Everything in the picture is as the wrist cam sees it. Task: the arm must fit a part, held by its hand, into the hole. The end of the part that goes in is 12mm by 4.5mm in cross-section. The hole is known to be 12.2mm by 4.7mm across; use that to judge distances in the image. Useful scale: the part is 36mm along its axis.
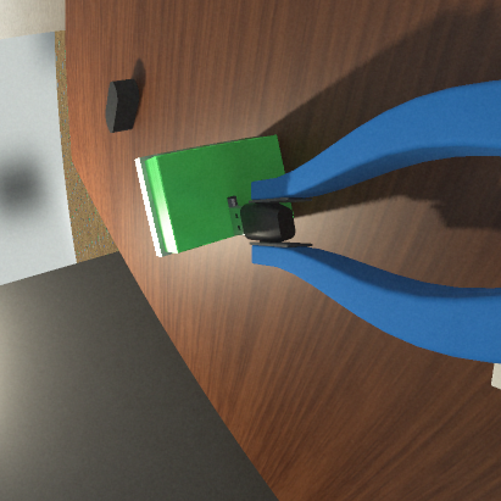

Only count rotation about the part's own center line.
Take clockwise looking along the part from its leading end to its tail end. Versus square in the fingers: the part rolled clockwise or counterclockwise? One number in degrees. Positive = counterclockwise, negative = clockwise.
-14
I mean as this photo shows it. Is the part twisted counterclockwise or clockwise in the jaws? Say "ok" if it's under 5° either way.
Counterclockwise
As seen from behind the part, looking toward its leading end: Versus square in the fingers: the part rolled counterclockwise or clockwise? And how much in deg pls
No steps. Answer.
Counterclockwise, 14°
